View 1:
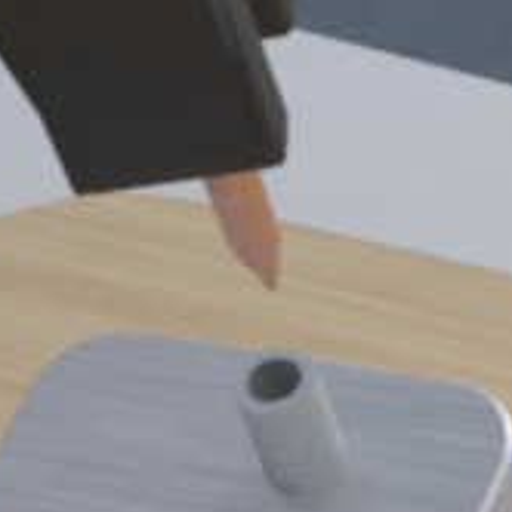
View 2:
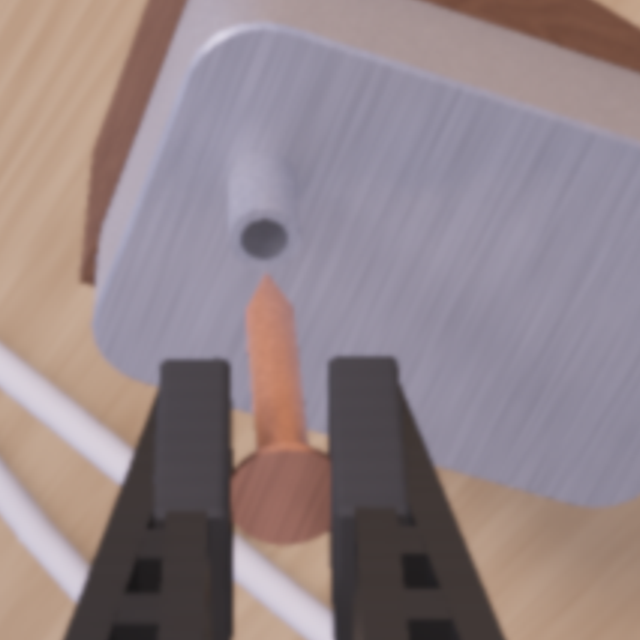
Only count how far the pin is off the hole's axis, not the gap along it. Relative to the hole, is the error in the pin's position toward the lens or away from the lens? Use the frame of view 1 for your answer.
Toward the lens

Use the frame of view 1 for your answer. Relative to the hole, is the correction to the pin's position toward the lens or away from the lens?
Away from the lens

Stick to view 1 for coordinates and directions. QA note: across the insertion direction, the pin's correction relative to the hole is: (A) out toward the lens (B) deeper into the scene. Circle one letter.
B

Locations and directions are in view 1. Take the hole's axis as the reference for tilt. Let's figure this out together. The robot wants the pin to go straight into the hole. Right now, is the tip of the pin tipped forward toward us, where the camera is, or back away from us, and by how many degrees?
Back away from us, 2.3 degrees.

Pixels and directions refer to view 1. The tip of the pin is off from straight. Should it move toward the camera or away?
toward

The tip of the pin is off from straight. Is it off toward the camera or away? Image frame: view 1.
away

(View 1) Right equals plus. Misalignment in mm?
2.8 mm

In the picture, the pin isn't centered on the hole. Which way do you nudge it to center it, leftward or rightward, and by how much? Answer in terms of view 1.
Leftward, 2.8 mm

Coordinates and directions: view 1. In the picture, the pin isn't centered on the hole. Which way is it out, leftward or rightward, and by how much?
Rightward, 2.8 mm
